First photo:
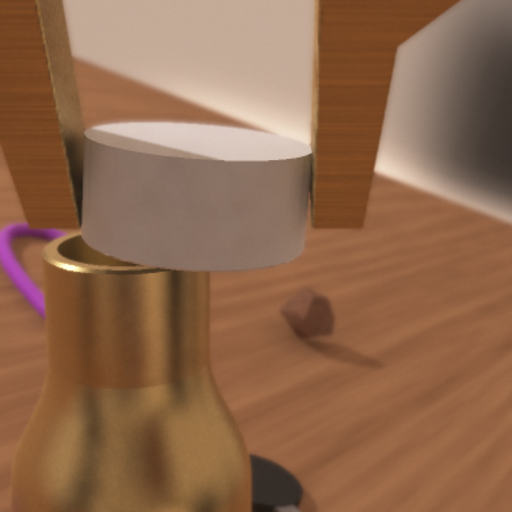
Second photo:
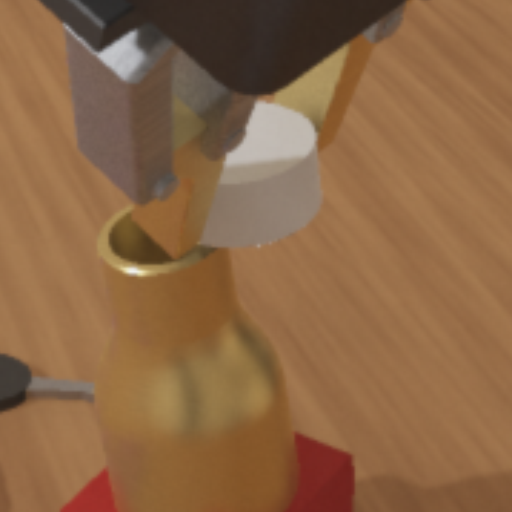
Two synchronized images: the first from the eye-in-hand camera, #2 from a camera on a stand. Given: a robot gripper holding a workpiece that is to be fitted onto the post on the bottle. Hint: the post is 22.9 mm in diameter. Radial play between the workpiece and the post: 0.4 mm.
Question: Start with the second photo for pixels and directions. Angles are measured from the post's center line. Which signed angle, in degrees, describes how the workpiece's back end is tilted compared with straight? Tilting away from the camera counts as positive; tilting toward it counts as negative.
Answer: +3°
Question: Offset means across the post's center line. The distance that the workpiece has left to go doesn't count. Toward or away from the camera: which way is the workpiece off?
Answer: Toward the camera
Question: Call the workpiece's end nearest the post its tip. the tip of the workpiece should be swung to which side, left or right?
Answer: right
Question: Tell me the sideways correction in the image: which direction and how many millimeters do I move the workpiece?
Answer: Left, 15 mm
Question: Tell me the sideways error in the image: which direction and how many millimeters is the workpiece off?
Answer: Right, 15 mm
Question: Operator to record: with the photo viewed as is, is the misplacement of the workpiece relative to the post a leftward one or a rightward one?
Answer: Rightward
